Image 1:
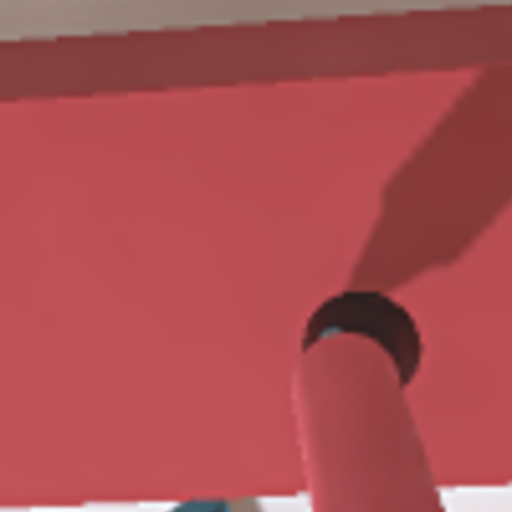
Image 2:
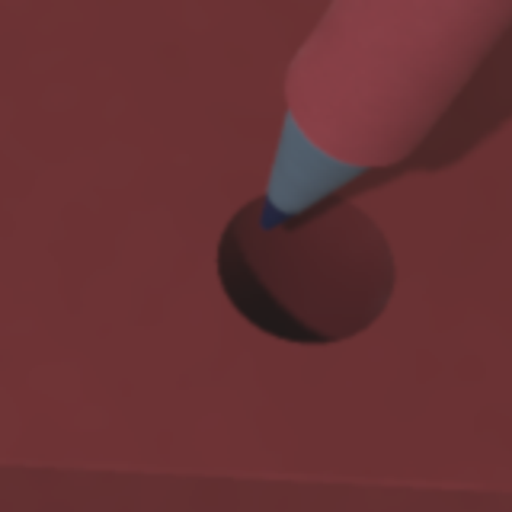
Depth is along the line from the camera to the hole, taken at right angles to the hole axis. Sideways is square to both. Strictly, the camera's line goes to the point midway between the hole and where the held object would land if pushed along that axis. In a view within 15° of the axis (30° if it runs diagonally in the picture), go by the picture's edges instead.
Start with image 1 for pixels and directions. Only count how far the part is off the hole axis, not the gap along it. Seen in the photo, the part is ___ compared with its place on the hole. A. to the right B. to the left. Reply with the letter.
B
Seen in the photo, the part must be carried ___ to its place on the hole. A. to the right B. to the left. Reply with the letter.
A
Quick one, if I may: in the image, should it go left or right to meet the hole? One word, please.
right
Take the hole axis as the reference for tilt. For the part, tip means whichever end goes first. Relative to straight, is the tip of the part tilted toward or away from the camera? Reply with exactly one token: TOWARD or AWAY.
AWAY
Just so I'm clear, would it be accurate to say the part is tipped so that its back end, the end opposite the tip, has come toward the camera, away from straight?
Yes
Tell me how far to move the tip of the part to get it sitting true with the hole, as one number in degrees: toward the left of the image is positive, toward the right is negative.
-10°
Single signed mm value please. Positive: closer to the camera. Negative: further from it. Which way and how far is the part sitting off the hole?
1.5
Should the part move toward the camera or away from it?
away
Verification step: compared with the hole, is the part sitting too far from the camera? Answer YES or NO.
NO
